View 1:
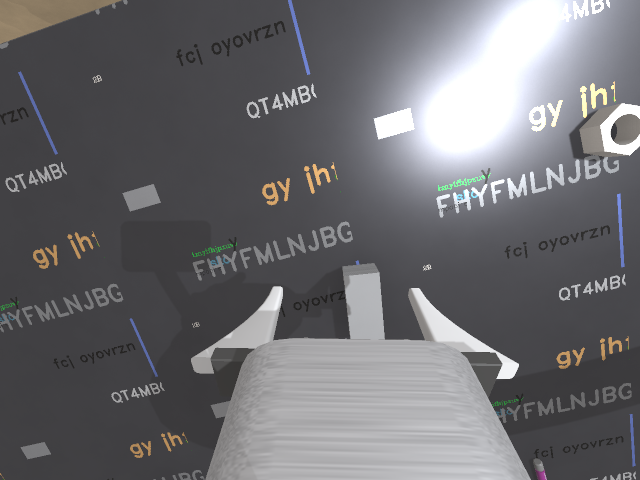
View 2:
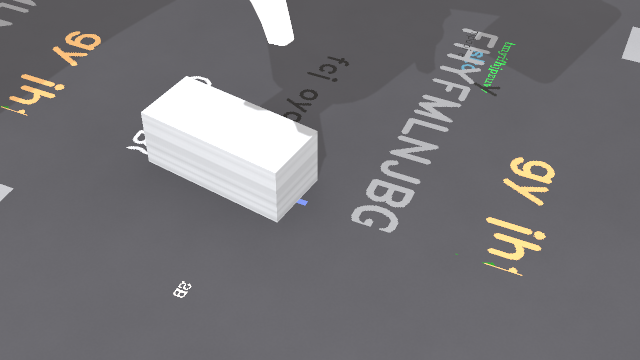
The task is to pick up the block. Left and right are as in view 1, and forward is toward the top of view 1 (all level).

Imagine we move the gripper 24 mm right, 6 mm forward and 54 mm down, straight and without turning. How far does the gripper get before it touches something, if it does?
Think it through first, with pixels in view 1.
Path of the gripper's tip: [345, 291] to [374, 254]
Height above the table: 89 mm to 35 mm
Nothing is in the way.
Answer: All the way
